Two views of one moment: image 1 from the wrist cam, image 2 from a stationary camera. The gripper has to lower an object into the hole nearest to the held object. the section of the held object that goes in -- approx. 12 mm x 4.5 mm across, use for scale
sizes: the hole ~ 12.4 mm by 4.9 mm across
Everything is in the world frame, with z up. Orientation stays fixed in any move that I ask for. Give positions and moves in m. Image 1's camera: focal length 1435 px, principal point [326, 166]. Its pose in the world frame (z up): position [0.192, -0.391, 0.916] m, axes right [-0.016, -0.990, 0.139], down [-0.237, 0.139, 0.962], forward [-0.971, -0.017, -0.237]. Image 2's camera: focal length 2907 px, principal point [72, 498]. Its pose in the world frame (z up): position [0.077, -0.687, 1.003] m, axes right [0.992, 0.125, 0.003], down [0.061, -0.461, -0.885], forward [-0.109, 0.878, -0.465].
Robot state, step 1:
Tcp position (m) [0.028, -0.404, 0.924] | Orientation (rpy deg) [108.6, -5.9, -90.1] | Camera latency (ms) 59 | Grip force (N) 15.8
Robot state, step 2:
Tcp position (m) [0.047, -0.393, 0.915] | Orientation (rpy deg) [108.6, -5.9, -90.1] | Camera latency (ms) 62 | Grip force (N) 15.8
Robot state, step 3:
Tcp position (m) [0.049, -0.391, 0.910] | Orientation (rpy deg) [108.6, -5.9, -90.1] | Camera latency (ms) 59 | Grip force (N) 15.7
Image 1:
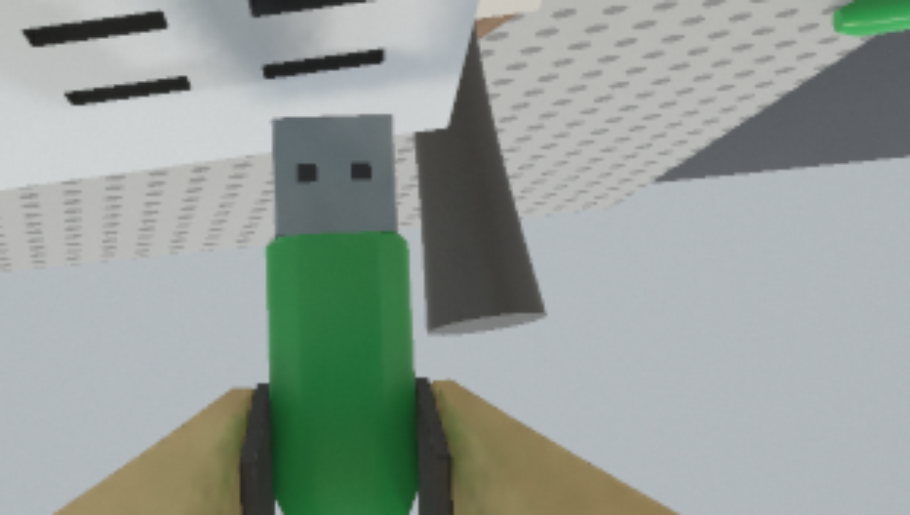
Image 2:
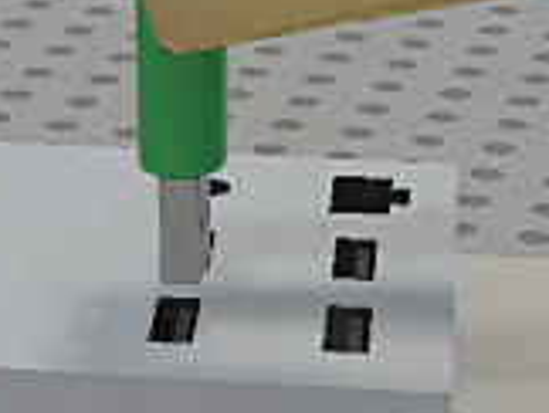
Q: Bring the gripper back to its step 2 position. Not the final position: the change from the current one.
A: [-0.002, -0.002, 0.005]
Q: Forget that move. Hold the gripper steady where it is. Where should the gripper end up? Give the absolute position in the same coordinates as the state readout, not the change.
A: [0.049, -0.391, 0.910]
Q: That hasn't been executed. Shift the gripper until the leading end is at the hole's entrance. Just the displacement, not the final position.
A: [-0.001, 0.000, -0.006]
